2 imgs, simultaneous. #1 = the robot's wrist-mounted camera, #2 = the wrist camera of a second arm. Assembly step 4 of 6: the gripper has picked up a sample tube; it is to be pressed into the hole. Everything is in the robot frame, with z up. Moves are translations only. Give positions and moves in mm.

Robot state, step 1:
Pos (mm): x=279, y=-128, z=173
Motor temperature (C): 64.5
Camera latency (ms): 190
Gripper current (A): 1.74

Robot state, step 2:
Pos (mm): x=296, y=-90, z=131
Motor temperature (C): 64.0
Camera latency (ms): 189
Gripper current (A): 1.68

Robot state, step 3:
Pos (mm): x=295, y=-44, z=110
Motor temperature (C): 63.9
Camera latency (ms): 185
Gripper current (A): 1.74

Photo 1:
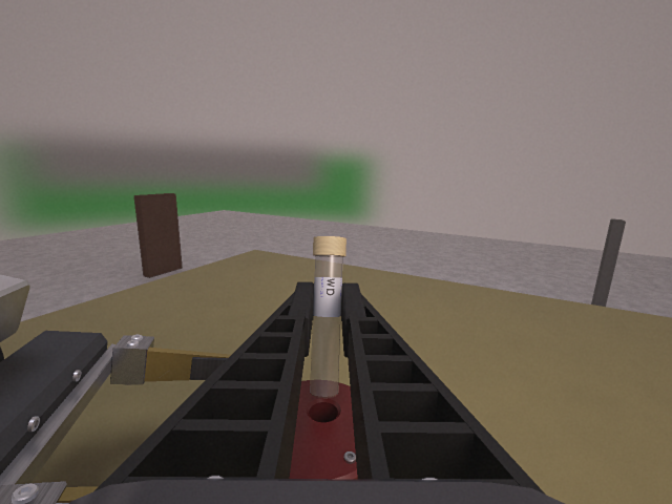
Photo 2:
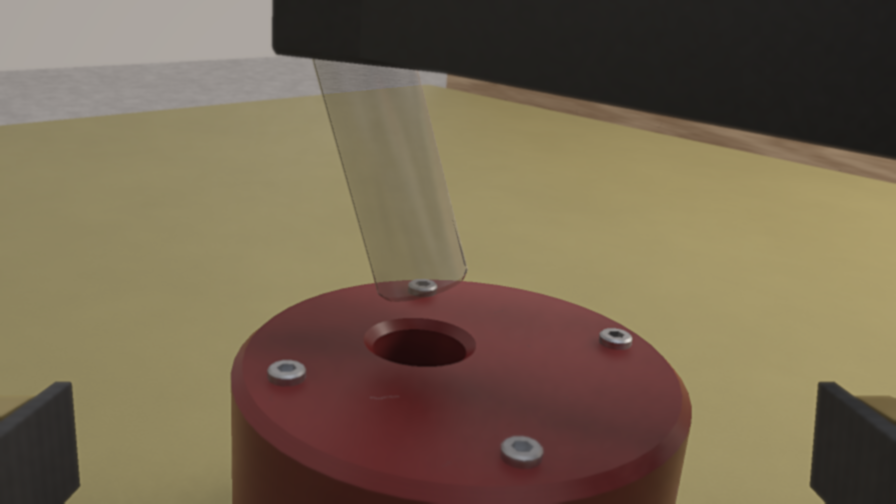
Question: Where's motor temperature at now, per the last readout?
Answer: 63.9 C
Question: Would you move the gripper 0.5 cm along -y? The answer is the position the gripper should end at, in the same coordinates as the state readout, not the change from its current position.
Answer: x=295, y=-49, z=110
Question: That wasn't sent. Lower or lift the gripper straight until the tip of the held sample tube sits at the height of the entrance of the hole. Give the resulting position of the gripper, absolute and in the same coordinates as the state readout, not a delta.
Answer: x=295, y=-44, z=100
